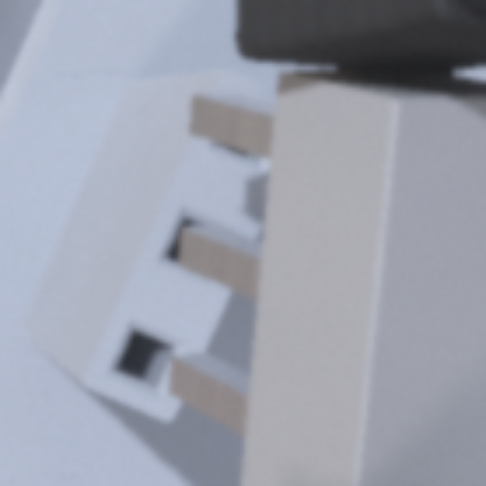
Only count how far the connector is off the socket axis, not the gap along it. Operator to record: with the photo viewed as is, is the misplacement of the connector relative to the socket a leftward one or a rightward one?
Leftward
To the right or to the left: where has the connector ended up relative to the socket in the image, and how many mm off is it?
To the left, 3 mm
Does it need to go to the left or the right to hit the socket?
right
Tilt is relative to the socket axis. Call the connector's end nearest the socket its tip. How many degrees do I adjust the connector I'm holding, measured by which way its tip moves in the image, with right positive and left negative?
19°
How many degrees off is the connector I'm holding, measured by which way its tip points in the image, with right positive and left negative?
-19°
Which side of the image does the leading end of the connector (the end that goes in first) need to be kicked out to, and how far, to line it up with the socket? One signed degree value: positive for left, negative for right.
-19°
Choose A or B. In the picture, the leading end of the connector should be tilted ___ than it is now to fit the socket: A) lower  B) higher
A
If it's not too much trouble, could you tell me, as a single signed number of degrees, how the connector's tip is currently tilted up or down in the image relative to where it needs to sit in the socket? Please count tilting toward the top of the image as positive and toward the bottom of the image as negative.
+9°
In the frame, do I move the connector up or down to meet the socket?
down
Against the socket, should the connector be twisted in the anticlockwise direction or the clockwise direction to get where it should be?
clockwise
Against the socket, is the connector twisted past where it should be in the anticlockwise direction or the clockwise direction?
anticlockwise
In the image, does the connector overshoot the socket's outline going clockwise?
No.
